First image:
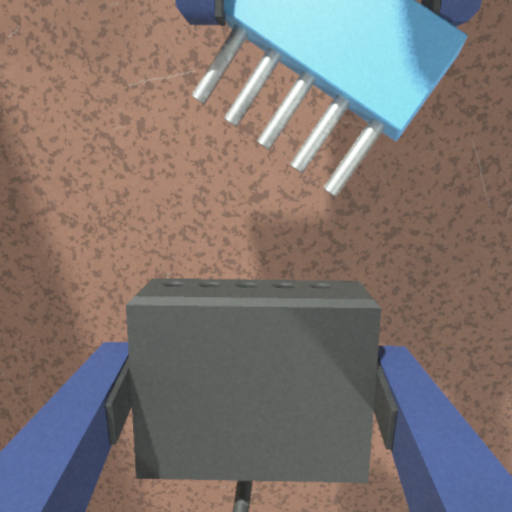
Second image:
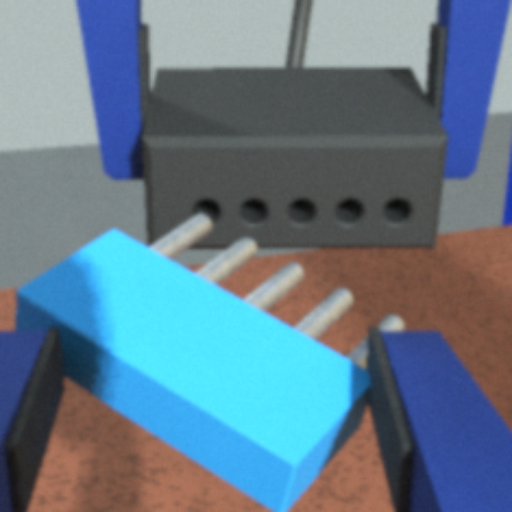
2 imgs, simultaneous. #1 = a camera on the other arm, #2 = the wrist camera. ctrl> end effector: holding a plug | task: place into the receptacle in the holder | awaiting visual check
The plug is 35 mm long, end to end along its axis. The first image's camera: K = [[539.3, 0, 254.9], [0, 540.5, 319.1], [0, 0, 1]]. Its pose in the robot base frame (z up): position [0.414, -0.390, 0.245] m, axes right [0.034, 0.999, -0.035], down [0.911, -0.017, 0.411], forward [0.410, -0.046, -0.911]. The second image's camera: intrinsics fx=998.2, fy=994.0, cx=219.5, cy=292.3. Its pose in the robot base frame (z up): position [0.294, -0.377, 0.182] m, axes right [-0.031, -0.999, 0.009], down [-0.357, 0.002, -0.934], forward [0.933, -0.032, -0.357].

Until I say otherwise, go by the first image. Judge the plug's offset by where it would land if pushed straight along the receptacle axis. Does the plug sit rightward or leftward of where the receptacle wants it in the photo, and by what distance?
Rightward, 2.9 mm
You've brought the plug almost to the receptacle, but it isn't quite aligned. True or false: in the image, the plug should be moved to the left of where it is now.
True
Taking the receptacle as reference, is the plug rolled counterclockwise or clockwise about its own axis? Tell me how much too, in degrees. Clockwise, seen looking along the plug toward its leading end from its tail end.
12° clockwise
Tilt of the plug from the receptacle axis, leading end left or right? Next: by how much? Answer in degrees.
34° left
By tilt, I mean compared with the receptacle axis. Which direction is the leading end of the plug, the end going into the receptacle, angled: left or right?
left
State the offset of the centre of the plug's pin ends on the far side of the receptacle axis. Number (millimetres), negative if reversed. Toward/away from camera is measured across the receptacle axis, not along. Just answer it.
-4.0
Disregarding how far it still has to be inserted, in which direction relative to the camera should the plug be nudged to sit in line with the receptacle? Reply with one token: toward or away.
away
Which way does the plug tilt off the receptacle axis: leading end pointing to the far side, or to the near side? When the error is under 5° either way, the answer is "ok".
ok
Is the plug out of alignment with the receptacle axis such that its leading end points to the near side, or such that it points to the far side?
Near side
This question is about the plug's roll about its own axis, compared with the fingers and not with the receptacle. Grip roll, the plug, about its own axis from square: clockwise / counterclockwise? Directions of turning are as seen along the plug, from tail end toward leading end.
Clockwise
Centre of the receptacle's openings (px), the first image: (247, 285)
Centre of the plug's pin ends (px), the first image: (262, 145)
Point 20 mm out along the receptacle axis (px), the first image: (248, 190)
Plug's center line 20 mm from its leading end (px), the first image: (323, 54)
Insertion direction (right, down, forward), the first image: [-0.01, 0.96, 0.28]
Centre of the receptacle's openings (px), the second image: (301, 212)
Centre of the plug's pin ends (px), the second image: (294, 272)
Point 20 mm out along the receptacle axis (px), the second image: (310, 268)
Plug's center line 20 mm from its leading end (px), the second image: (213, 340)
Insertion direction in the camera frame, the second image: [0.01, -0.49, 0.87]
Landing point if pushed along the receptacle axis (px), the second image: (284, 191)
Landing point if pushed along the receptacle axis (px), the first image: (261, 289)
